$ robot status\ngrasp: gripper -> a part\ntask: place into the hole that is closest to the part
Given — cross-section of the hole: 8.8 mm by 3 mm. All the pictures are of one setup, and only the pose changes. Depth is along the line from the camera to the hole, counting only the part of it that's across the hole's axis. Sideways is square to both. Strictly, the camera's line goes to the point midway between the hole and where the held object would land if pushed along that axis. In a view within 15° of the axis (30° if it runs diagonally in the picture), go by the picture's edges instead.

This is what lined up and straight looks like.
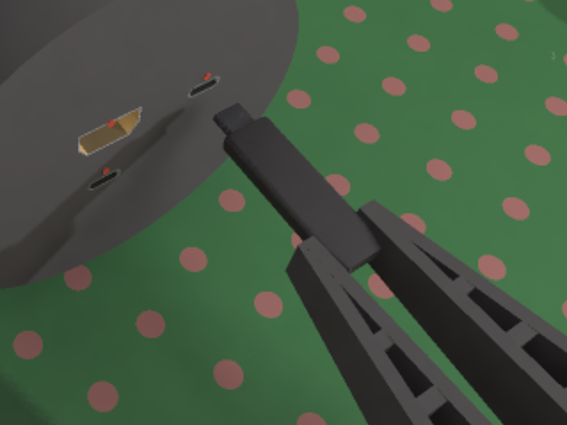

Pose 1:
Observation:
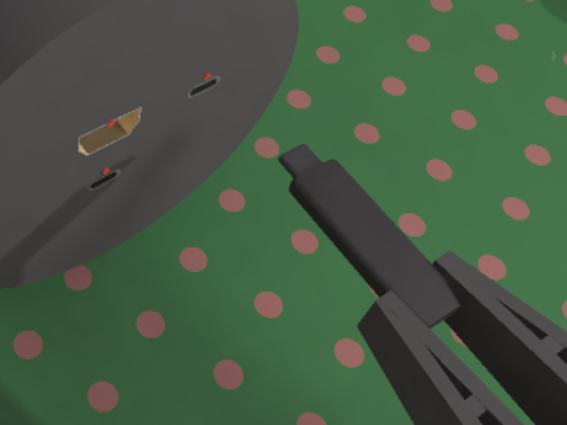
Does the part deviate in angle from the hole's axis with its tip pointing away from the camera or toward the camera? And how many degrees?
1° away

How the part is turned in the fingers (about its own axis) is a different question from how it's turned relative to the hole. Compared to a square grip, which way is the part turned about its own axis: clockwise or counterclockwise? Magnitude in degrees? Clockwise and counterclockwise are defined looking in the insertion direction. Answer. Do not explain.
0°

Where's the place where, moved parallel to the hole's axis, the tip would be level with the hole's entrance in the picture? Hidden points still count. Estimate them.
(220, 74)

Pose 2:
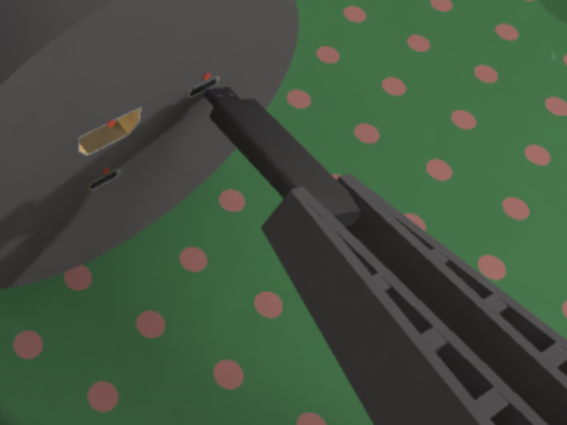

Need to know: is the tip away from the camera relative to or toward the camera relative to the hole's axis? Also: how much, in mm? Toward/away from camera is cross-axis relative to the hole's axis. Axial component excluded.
1 mm away

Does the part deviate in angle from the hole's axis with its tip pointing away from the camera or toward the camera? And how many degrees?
13° away

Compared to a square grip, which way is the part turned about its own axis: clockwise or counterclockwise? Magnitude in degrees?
5° counterclockwise

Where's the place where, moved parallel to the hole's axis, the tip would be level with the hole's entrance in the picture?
(209, 84)
